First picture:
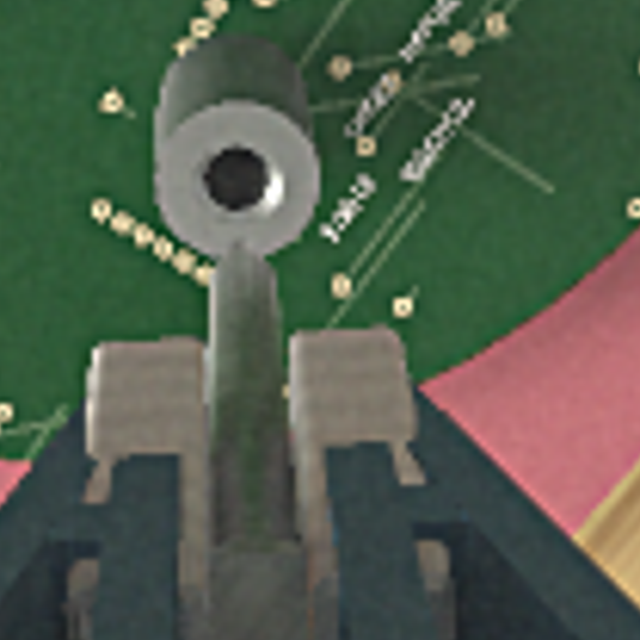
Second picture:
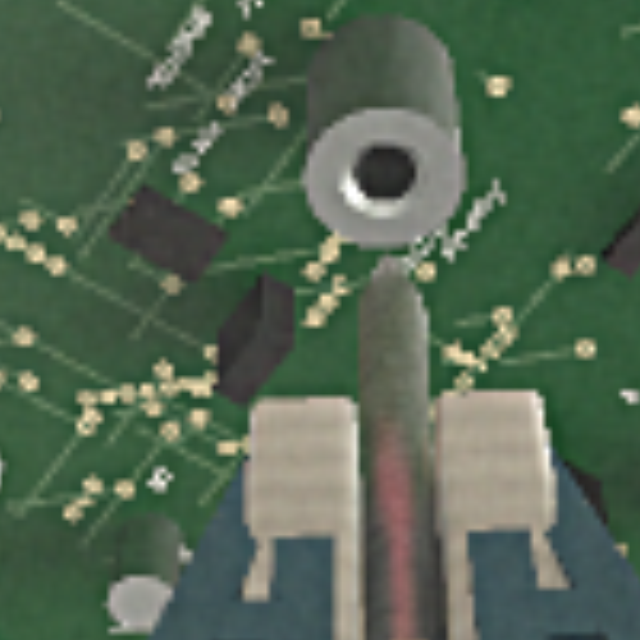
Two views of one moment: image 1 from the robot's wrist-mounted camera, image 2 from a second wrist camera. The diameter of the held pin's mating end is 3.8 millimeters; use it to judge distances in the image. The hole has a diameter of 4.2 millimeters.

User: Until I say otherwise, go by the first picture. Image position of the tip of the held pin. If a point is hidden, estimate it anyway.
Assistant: (240, 244)
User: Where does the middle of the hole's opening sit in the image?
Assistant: (237, 183)
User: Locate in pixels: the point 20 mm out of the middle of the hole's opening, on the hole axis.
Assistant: (245, 317)
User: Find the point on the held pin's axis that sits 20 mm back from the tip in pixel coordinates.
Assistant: (248, 403)
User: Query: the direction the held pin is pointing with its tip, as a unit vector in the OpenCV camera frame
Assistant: [0.00, -0.51, 0.86]
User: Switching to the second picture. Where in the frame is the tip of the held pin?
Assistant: (388, 257)
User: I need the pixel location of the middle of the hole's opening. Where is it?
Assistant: (384, 179)
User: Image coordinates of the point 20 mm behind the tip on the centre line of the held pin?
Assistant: (397, 452)
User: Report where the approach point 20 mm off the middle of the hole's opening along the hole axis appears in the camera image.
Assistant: (391, 347)
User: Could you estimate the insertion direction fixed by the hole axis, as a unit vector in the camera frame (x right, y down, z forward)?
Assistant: [0.06, -0.53, 0.85]
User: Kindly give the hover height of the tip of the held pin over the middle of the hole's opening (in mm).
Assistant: 10.0
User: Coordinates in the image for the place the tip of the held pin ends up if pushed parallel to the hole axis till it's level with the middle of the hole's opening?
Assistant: (385, 179)
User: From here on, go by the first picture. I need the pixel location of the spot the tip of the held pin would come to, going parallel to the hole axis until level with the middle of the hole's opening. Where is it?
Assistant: (236, 183)
